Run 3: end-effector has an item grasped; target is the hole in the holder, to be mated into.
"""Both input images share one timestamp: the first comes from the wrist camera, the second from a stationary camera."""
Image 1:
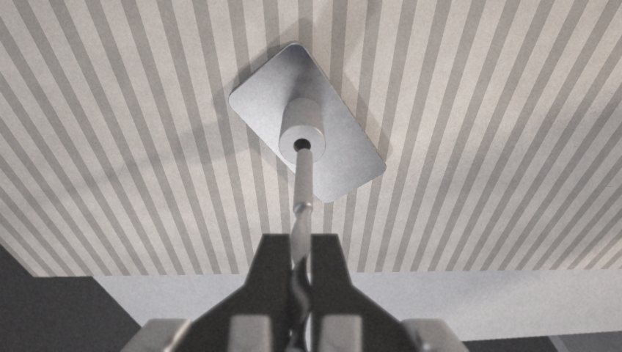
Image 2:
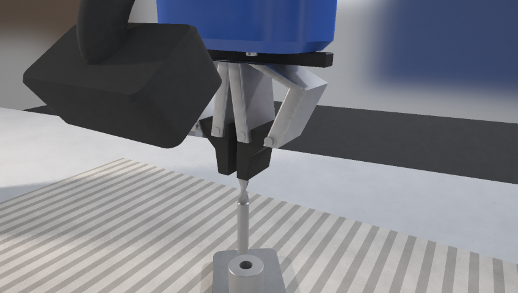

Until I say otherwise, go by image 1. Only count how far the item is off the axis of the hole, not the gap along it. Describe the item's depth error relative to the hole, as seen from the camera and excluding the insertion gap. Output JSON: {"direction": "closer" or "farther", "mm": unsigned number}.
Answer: {"direction": "closer", "mm": 1.6}
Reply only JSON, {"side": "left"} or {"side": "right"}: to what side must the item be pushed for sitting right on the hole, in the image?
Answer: {"side": "left"}
